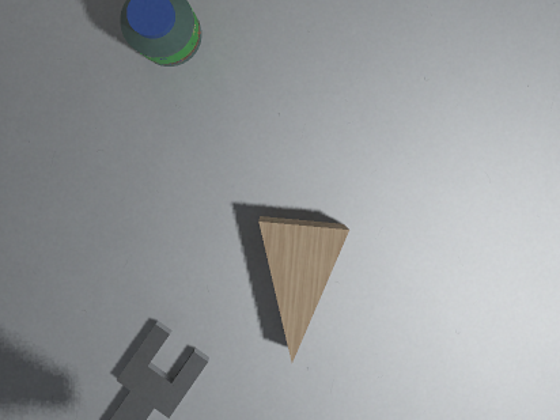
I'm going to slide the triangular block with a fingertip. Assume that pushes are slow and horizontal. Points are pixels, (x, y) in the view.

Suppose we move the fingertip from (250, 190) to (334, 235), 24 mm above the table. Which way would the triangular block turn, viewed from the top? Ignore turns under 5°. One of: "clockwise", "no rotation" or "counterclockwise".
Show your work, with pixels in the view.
In the view, it goes mostly right.
The center of mass is at (299, 266).
The push's line passes above the center of mass.
Pushing right, above the center of mass, turns it clockwise.
Answer: clockwise
